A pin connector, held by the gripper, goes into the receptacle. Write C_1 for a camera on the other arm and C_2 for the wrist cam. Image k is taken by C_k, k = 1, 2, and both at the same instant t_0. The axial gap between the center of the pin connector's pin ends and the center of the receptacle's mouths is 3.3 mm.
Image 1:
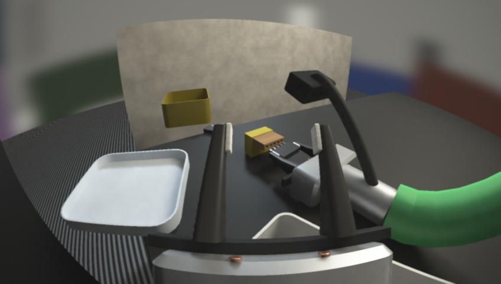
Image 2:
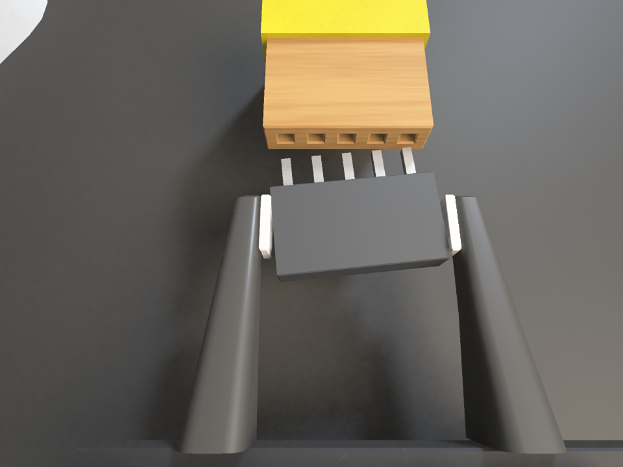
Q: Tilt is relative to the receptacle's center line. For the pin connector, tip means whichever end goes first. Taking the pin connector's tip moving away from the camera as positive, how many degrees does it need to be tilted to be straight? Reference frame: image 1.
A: 6°
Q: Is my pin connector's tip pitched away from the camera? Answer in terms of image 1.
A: No.
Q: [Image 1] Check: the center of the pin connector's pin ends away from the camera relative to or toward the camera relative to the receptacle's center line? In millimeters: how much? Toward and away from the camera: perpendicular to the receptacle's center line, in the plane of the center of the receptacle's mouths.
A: away, 1.6 mm
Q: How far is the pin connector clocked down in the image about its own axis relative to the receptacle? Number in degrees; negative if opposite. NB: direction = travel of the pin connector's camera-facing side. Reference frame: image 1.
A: 0
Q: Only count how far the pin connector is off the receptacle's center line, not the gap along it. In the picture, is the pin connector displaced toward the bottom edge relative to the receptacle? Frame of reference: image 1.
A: Yes
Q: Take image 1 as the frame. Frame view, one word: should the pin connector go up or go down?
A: up
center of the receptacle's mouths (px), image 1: [274, 143]
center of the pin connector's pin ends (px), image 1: [275, 146]
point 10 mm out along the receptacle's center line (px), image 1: [278, 146]
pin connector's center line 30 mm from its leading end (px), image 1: [291, 154]
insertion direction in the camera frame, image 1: [-0.61, -0.37, 0.70]
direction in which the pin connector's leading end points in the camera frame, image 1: [-0.69, -0.38, 0.62]
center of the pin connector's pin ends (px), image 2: [345, 155]
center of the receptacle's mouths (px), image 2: [346, 138]
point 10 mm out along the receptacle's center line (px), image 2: [347, 172]
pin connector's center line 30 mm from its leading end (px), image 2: [361, 265]
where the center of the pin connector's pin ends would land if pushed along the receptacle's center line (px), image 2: [345, 144]
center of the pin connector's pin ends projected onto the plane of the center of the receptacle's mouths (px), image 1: [274, 145]
